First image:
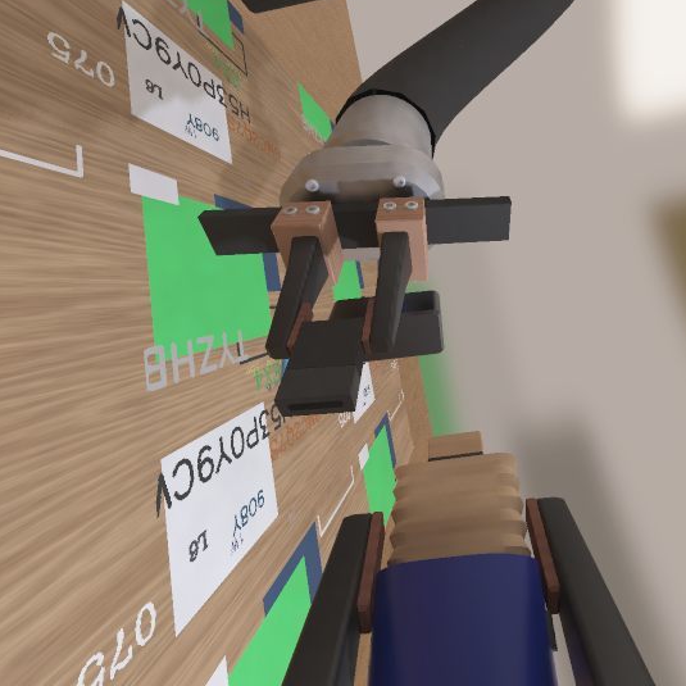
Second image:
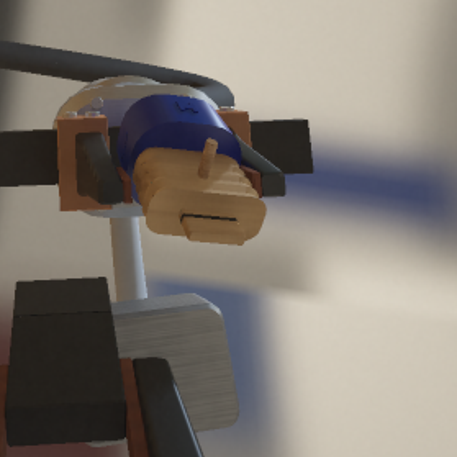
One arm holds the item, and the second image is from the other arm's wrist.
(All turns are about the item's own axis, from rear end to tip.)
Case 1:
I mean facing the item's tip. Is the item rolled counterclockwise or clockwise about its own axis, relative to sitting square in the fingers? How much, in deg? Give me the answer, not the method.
10 degrees clockwise
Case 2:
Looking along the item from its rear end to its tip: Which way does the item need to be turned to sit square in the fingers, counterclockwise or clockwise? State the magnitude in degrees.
10 degrees clockwise
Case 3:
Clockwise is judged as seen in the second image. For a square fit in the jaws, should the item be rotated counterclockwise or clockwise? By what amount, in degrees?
10 degrees counterclockwise
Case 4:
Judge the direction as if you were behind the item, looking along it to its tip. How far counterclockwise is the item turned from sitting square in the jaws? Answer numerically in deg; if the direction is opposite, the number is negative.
+10
